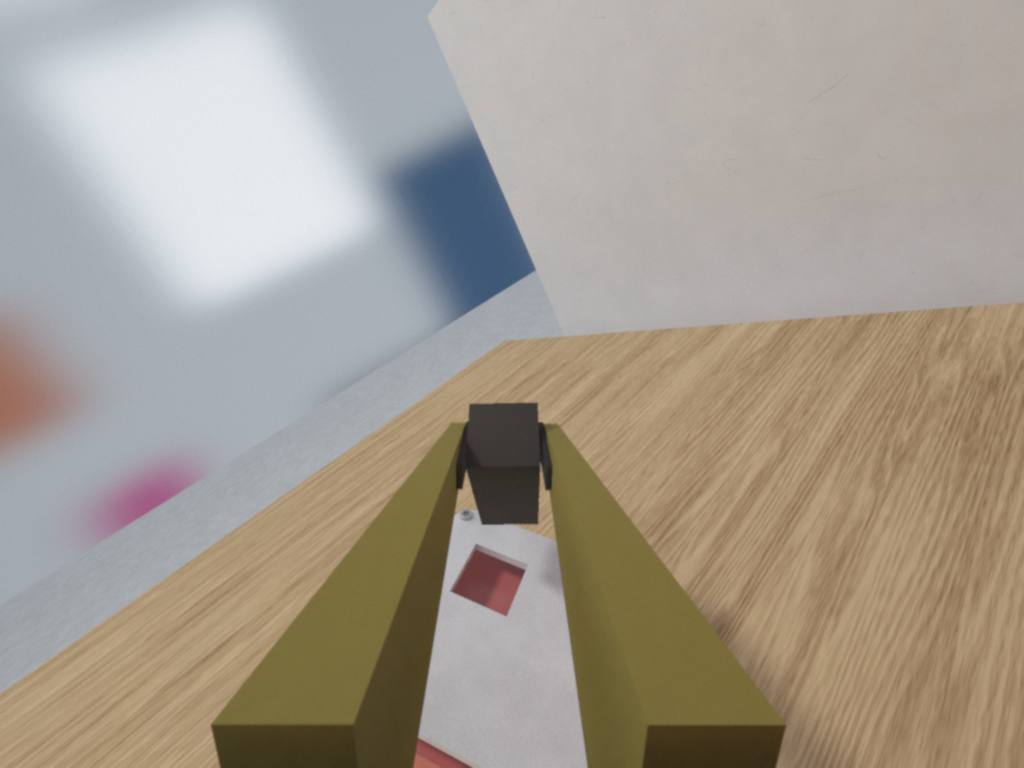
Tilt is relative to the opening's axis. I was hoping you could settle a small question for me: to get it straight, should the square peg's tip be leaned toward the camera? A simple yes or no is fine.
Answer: Yes
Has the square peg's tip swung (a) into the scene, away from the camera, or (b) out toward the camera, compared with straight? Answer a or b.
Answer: a
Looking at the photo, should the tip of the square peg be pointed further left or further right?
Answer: It should be pointed further left.
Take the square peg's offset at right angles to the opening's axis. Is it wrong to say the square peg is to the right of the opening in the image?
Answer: No
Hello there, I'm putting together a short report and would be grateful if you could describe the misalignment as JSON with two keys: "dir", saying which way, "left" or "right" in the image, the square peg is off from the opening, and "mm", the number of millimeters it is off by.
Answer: {"dir": "right", "mm": 4}
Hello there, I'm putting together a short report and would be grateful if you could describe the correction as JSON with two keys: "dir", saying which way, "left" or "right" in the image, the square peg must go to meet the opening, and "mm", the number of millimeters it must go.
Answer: {"dir": "left", "mm": 4}
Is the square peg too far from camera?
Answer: Yes
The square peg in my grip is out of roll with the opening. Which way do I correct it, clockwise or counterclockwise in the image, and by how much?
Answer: Clockwise, by 22.2°.
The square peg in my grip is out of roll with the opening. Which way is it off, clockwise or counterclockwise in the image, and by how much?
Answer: Counterclockwise, by 22.2°.
